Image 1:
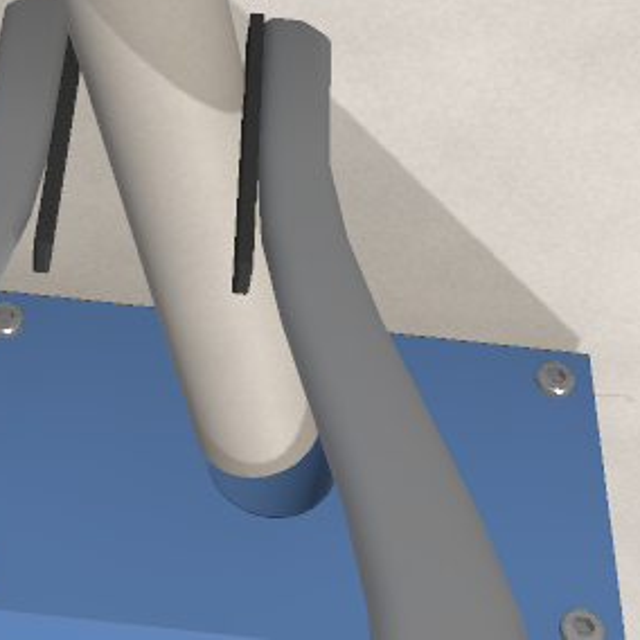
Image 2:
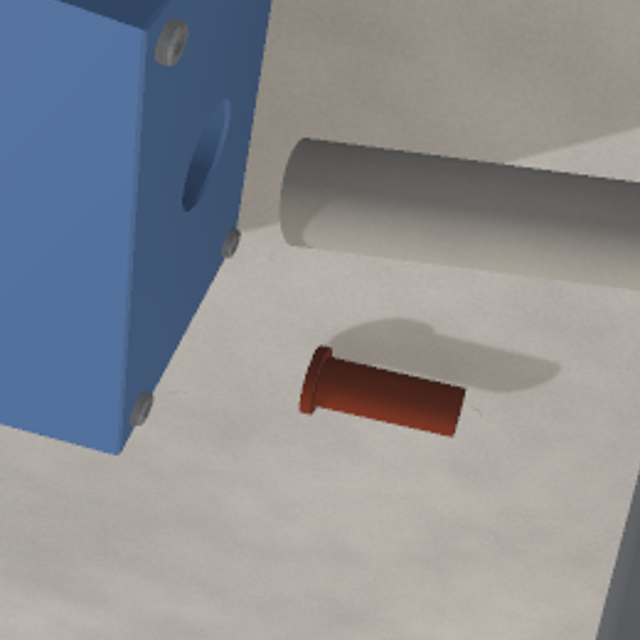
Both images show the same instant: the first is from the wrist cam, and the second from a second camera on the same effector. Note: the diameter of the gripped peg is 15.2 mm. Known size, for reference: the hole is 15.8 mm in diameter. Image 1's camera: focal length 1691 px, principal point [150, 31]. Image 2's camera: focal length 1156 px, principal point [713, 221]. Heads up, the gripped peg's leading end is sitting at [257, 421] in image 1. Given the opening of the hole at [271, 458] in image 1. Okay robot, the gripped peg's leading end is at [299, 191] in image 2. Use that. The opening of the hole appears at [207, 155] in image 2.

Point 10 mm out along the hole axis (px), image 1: [281, 414]
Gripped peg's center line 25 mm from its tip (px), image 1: [222, 291]
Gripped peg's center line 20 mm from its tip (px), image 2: [442, 210]
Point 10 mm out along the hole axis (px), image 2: [278, 178]
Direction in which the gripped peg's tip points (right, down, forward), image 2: [-0.99, -0.13, -0.03]
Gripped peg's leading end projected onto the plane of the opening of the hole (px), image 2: [197, 158]
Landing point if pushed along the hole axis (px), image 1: [244, 483]

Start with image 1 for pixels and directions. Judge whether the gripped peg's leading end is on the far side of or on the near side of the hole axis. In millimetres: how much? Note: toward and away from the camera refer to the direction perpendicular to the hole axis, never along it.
4.5 mm to the near side

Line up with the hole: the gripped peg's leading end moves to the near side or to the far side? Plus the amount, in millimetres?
4.5 mm to the far side

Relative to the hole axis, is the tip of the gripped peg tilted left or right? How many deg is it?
15° right

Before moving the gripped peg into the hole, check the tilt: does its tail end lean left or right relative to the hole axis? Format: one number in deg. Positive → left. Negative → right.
+15

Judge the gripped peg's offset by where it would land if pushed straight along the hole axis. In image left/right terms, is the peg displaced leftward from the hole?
Yes

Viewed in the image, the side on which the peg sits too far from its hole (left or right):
Left
